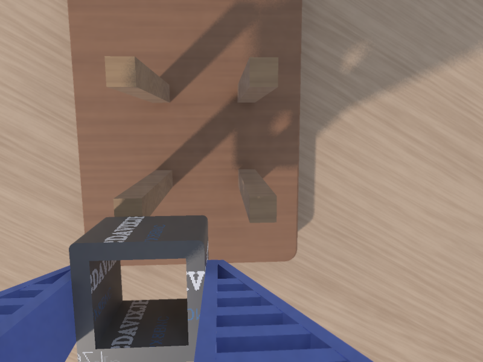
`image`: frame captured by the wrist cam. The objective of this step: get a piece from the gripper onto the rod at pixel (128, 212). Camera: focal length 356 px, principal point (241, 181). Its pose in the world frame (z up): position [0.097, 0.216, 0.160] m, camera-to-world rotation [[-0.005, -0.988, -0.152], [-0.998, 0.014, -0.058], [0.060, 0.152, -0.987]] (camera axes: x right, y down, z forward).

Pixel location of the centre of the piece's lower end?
(157, 265)
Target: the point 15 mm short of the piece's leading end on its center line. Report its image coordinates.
(144, 293)
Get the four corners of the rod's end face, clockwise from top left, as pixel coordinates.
(113, 198), (141, 198), (142, 225), (114, 225)
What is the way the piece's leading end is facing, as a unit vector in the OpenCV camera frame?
[-0.06, -0.15, 0.99]
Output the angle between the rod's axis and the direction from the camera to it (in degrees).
19.5 degrees
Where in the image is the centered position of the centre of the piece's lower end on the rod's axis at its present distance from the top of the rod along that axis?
(127, 213)
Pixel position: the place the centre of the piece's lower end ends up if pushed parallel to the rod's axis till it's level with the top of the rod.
(158, 263)
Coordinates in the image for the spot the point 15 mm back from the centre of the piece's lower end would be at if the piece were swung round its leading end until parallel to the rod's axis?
(144, 293)
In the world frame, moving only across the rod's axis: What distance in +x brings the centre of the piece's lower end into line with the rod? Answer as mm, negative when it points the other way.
13.1
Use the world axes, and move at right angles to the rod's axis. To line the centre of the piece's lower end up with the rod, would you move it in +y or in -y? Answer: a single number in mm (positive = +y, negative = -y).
6.6
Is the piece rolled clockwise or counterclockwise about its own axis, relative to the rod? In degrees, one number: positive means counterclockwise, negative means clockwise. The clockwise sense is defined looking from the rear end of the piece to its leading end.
0.0
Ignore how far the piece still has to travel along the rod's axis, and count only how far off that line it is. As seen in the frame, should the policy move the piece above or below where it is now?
Above
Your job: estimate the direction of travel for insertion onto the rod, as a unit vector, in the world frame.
[0.00, 0.00, -1.00]
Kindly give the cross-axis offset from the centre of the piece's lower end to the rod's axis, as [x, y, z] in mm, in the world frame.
[13.1, 6.6, 0.0]
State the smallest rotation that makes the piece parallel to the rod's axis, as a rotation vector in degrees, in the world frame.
[0, 0, 0]
